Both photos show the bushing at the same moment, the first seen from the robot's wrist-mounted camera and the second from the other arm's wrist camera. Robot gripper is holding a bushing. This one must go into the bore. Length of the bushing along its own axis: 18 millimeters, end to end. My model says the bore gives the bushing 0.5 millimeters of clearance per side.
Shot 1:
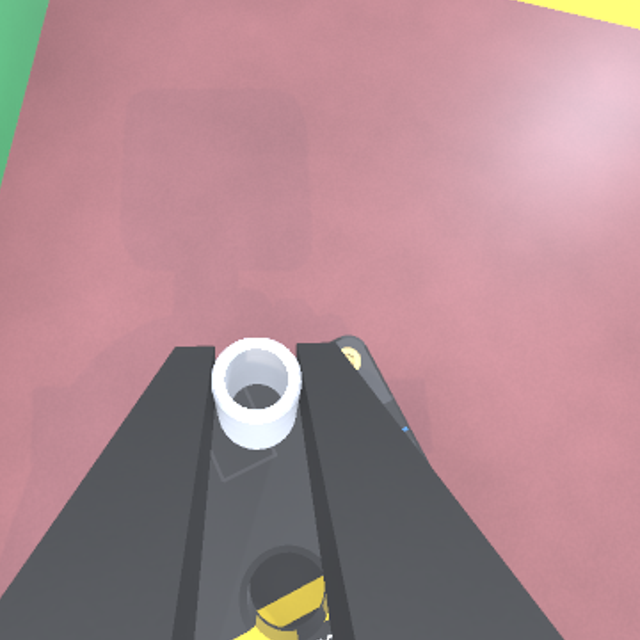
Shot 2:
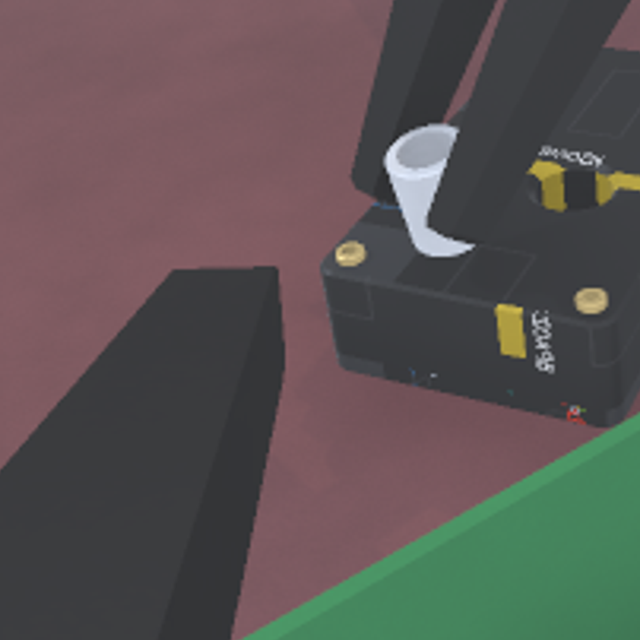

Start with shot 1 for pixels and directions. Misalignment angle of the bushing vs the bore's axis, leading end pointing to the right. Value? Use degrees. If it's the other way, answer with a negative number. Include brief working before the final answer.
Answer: Leading end at (257, 410)
10 mm back along its center line: (256, 393)
If it were straight, that would be at (255, 404)
The difference has a component of 1.0 px to the right
At about 5.81 px/mm, that's 1.0 / 5.81 = 0.2 mm
Its back end leans asin(0.2 / 10) = 1° that way, so its leading end points to the left
So: -1
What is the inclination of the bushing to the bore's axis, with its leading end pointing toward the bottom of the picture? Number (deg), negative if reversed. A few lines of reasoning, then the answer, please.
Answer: Leading end at (257, 410)
10 mm back along its center line: (256, 393)
If it were straight, that would be at (255, 404)
The difference has a component of 10.3 px toward the top of the picture
At about 5.87 px/mm, that's 10.3 / 5.87 = 1.8 mm
Its back end leans asin(1.8 / 10) = 10° that way, so its leading end points toward the bottom of the picture
So: 10
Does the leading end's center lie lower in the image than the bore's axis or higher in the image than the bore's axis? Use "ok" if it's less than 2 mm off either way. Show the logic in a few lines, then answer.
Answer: Leading end at (257, 410), bore at (288, 599)
Gap along the axis ≈ 9.3 mm
Pushed straight in, it lands at (258, 414)
Its miss has a component of 183.8 px toward the top of the picture
Scale that way ≈ 5.46 px/mm
Offset = 183.8 / 5.46 = 33.7 mm
So: Higher
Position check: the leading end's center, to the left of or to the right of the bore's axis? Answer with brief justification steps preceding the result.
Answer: Leading end at (257, 410), bore at (288, 599)
Gap along the axis ≈ 9.3 mm
Pushed straight in, it lands at (258, 414)
Its miss has a component of 30.2 px to the left
Scale that way ≈ 5.13 px/mm
Offset = 30.2 / 5.13 = 5.9 mm
So: Left
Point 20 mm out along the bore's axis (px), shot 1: (292, 626)
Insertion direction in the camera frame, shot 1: [0.00, 0.30, 0.95]
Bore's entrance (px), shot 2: (573, 184)
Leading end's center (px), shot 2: (452, 228)
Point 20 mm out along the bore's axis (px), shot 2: (566, 95)
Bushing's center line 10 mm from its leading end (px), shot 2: (437, 186)
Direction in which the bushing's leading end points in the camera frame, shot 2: [0.22, 0.79, 0.58]
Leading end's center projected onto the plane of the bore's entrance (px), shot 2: (458, 271)
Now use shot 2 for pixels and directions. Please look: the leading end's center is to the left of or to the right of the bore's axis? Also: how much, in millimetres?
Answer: 23.3 mm left
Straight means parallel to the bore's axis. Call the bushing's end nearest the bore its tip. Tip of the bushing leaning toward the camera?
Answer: No
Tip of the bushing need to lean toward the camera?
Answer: Yes
